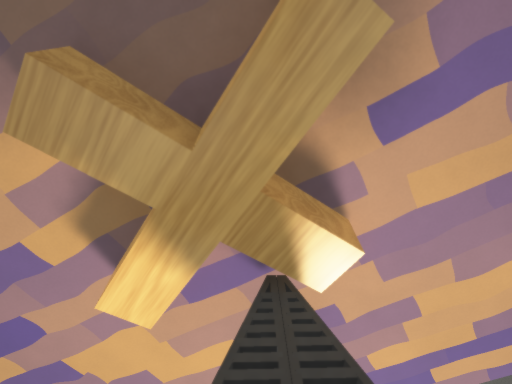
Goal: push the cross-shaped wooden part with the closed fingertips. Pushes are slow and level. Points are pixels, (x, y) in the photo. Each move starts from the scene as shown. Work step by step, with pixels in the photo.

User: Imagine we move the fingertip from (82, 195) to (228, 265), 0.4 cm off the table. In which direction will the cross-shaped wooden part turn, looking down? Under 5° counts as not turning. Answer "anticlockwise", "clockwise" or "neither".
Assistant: Center of mass: (210, 184)
Looking along the push, its line passes 3.0 cm right of the center of mass.
Pushing on the right turns it counterclockwise.
Answer: anticlockwise

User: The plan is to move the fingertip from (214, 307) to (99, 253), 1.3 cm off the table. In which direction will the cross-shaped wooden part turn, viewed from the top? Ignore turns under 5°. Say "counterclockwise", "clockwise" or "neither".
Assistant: Center of mass: (210, 184)
Looking along the push, its line passes 4.3 cm left of the center of mass.
Pushing on the left turns it clockwise.
Answer: clockwise

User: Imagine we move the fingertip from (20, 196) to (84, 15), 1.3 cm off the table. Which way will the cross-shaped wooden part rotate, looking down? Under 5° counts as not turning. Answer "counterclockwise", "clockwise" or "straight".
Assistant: Center of mass: (210, 184)
Looking along the push, its line passes 4.6 cm left of the center of mass.
Pushing on the left turns it clockwise.
Answer: clockwise
